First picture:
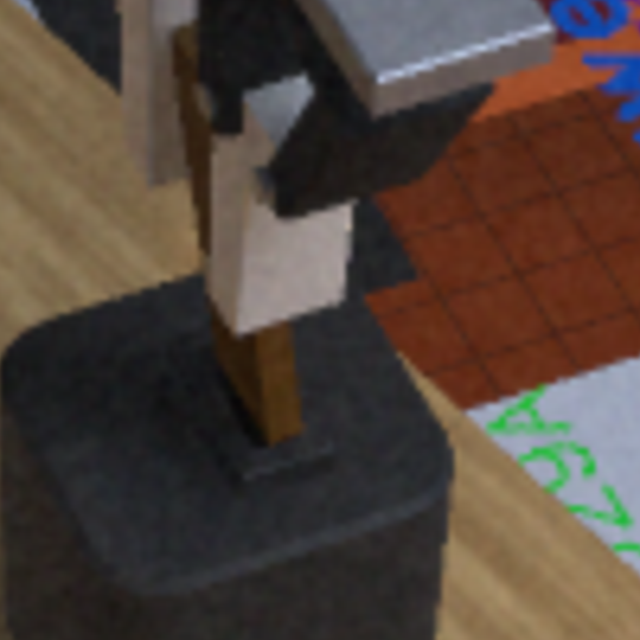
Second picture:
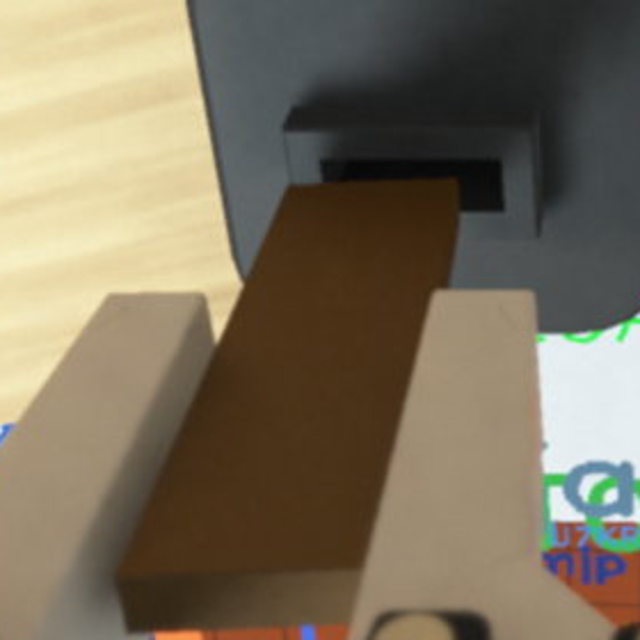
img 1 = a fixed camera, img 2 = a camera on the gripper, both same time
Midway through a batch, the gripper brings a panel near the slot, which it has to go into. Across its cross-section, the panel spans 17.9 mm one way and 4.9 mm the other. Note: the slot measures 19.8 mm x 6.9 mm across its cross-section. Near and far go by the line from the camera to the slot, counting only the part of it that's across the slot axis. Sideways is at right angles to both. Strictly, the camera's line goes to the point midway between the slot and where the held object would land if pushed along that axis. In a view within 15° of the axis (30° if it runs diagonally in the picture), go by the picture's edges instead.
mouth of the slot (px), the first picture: (248, 391)
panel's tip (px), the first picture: (259, 394)
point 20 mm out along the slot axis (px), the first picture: (252, 295)
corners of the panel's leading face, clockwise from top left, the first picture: (216, 357), (248, 344), (303, 432), (270, 445)
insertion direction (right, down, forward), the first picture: [-0.03, 0.66, 0.75]
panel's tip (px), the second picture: (375, 201)
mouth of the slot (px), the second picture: (412, 186)
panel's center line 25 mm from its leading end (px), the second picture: (340, 317)
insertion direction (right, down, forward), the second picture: [0.02, -0.50, 0.87]
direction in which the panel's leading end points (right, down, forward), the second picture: [-0.04, -0.41, 0.91]
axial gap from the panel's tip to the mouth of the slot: 3.4 mm
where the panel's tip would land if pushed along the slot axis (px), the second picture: (380, 185)
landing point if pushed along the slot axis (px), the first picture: (258, 410)
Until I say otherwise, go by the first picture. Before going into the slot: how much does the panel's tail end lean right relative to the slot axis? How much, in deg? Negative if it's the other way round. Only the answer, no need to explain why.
-7
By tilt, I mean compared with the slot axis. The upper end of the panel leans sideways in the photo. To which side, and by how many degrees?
Left, 7°
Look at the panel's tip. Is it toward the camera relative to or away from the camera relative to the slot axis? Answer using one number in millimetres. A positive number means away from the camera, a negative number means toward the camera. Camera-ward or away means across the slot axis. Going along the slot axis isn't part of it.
-3.2
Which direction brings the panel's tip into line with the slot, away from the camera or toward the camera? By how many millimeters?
away, 3.2 mm
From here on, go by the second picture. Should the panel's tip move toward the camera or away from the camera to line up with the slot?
toward
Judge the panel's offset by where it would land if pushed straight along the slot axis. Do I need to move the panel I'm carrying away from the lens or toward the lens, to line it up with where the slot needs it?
I need to move it toward the lens.
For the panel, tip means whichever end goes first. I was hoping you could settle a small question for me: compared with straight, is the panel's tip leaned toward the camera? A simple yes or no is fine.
No
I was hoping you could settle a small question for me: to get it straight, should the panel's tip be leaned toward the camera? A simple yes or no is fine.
Yes
